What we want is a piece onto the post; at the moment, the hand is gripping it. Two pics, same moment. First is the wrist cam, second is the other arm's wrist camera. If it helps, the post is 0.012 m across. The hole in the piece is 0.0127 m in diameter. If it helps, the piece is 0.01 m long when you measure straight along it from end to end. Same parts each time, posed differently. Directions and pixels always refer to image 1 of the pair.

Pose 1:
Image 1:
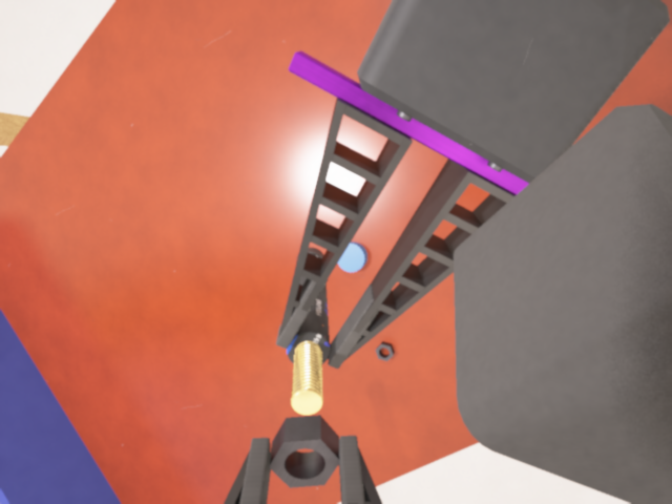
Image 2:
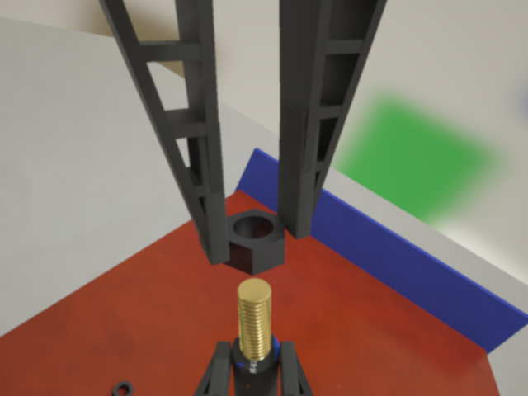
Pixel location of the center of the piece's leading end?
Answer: (305, 438)
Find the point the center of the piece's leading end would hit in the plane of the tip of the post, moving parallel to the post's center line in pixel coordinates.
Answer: (306, 403)
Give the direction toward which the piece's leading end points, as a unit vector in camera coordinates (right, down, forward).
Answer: [-0.05, -0.37, 0.93]
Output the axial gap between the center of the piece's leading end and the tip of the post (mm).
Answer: 16.2

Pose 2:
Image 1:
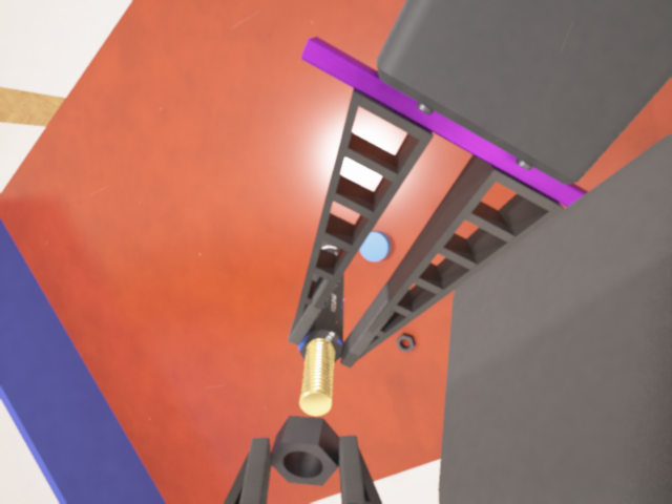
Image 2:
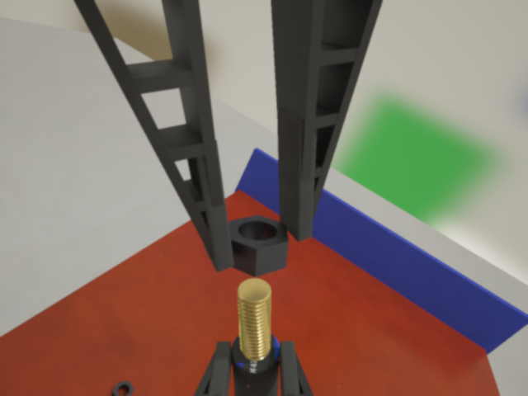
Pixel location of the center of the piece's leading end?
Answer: (308, 436)
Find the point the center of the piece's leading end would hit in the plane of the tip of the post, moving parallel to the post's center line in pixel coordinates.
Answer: (312, 406)
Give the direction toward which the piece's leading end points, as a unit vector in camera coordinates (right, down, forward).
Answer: [0.13, -0.45, 0.88]
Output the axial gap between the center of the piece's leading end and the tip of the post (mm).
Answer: 13.2

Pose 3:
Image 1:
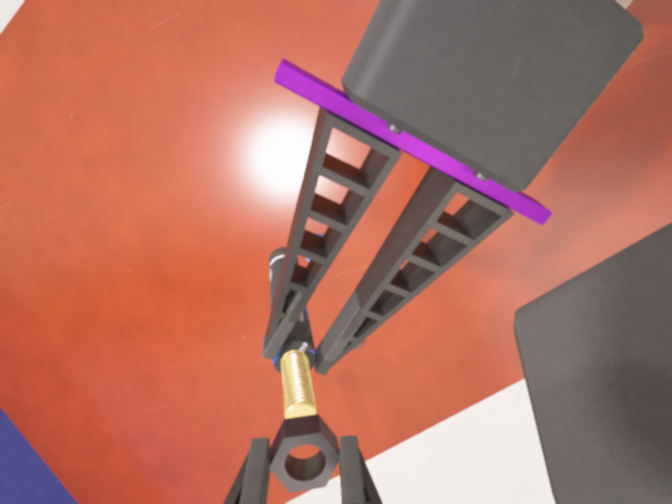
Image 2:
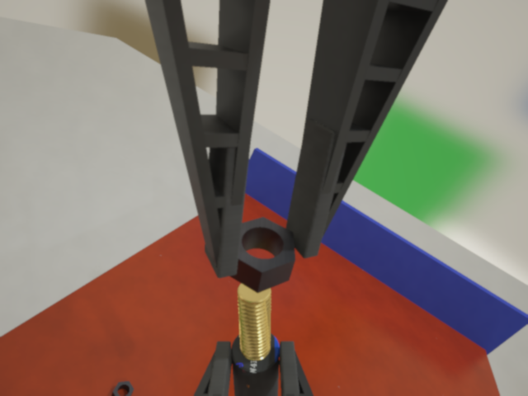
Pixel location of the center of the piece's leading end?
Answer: (303, 441)
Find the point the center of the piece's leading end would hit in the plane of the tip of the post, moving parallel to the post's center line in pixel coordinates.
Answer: (300, 409)
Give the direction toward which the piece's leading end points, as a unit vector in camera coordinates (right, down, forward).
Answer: [-0.12, -0.19, 0.97]
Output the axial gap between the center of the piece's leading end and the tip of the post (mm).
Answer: 14.2
